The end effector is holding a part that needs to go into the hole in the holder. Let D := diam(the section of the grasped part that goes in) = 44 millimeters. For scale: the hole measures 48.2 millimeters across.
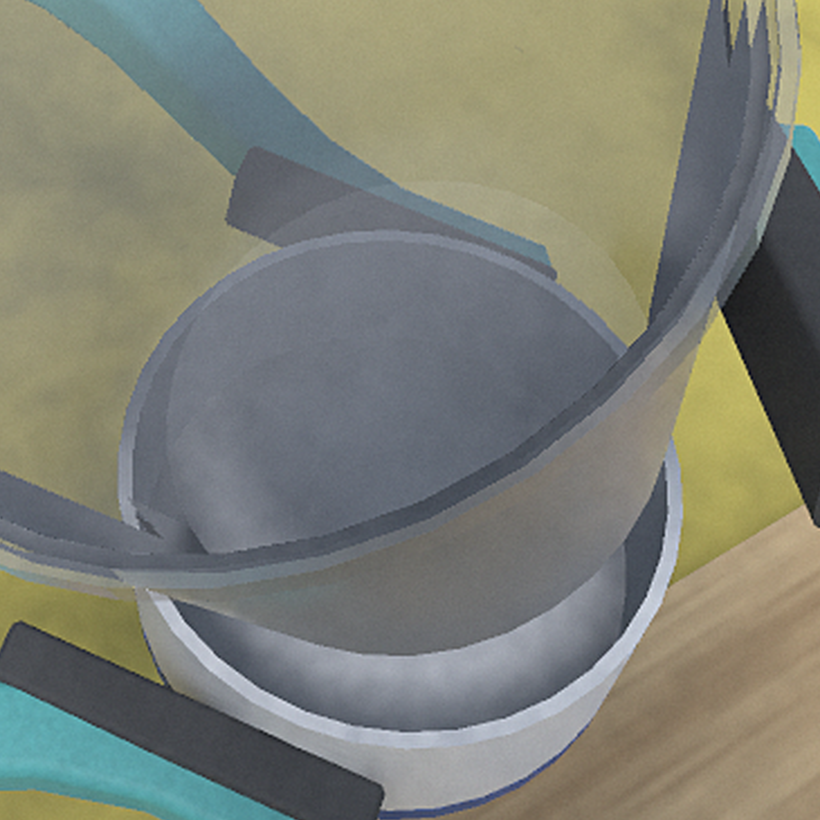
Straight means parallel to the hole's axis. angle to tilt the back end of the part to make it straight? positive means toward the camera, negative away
-5.5°

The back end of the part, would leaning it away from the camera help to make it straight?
Yes

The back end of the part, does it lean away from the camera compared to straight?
No

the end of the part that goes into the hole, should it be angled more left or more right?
left
